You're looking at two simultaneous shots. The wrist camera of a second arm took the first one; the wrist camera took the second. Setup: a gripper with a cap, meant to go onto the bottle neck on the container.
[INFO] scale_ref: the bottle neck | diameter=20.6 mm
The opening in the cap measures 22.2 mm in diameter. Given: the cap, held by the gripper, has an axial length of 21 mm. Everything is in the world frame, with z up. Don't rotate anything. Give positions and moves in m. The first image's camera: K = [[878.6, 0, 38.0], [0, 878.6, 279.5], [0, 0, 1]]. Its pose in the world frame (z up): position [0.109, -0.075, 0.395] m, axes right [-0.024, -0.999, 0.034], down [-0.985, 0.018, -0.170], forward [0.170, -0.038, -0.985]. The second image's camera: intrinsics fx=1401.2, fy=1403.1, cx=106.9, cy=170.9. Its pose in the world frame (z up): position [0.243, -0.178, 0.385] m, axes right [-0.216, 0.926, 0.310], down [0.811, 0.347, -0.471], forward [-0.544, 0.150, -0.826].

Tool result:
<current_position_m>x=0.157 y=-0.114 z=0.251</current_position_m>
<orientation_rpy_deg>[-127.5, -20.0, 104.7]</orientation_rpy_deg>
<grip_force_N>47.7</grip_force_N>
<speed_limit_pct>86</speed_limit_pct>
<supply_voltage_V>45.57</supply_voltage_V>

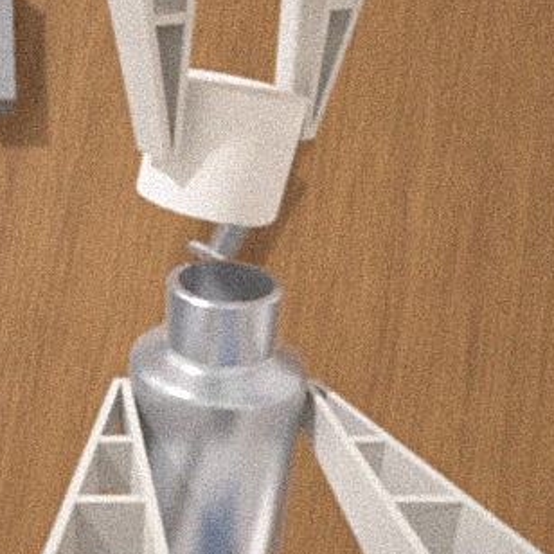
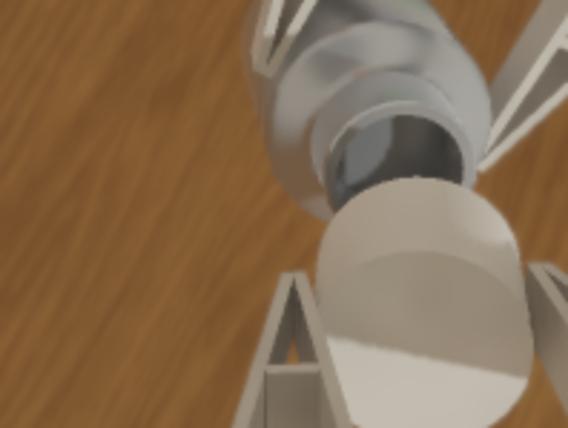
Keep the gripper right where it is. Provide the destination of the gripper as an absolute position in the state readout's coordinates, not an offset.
x=0.157 y=-0.114 z=0.251
